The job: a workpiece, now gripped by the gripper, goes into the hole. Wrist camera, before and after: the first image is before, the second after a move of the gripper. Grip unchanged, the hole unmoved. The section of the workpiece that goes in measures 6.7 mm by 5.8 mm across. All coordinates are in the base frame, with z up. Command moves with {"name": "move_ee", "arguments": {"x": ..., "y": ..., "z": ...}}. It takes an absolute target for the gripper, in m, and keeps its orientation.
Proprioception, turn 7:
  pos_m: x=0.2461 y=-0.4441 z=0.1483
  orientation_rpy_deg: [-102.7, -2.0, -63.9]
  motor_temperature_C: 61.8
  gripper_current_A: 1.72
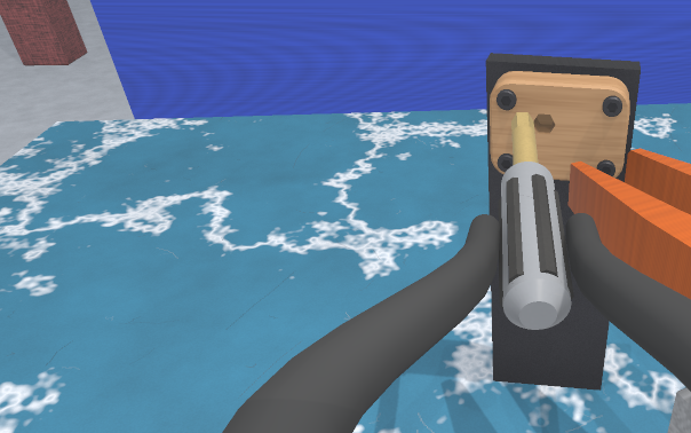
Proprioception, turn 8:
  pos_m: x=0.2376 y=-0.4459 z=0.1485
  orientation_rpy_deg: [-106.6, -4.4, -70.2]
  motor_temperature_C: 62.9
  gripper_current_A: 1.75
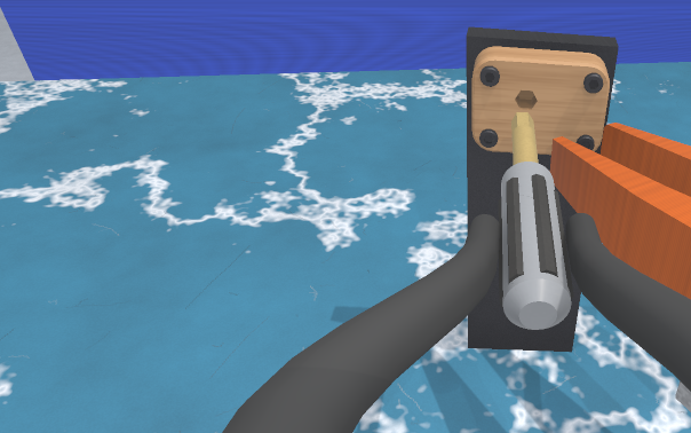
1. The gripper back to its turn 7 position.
{"name": "move_ee", "arguments": {"x": 0.2461, "y": -0.4441, "z": 0.1483}}
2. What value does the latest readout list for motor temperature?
62.9 C
